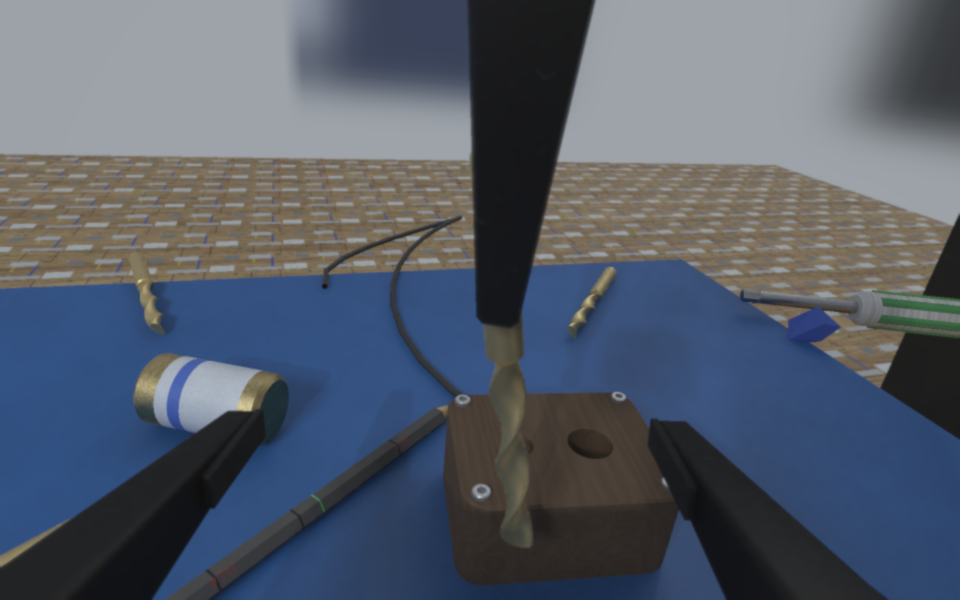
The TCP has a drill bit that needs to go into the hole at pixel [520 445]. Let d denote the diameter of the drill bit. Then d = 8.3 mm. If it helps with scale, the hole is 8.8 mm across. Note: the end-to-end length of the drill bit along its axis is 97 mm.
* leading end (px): (516, 540)
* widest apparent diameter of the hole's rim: 28 px
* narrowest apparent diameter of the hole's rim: 18 px
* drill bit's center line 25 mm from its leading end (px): (511, 462)
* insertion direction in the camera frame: [-0.08, 0.90, 0.43]
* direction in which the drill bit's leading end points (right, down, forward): [0.07, 0.90, 0.42]
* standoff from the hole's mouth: 4.5 mm
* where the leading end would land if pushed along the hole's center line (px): (515, 553)
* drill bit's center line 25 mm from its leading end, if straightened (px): (528, 462)
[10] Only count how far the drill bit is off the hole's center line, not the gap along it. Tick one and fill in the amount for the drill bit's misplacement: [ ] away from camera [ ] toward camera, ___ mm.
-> Toward camera, 41.9 mm
